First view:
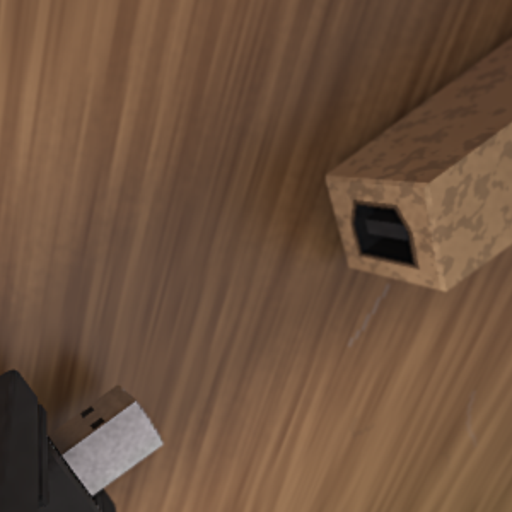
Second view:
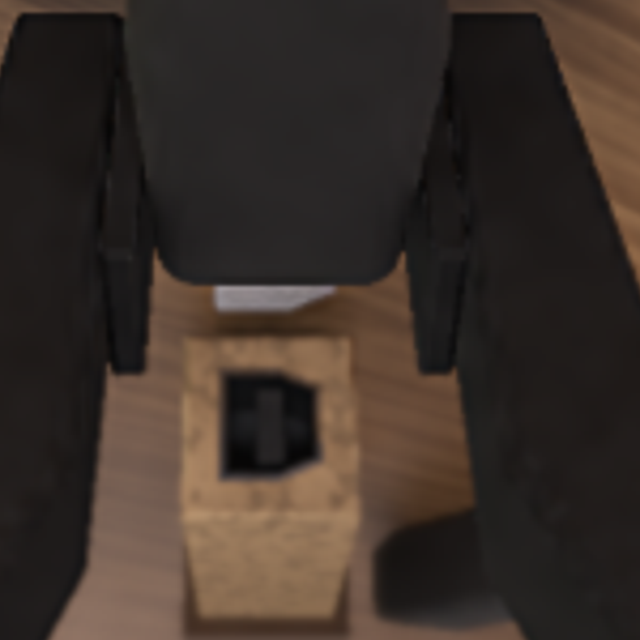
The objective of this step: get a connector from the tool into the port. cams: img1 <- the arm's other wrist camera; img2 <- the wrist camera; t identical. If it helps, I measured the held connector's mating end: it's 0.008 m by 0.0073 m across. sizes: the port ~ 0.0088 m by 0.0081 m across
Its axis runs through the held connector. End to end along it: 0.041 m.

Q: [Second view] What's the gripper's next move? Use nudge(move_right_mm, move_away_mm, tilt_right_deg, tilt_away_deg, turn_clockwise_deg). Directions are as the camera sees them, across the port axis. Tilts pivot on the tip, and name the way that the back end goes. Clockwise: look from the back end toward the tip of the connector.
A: nudge(0.1, 0.1, 0, 0, 0)
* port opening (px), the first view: (381, 233)
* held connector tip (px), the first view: (139, 411)
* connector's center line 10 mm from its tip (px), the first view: (78, 455)
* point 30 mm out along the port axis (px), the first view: (195, 369)
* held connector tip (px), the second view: (275, 250)
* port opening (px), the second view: (270, 423)
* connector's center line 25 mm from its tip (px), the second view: (282, 50)
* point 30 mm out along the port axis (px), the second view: (274, 301)
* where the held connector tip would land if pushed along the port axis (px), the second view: (269, 424)
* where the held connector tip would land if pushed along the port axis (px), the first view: (381, 233)
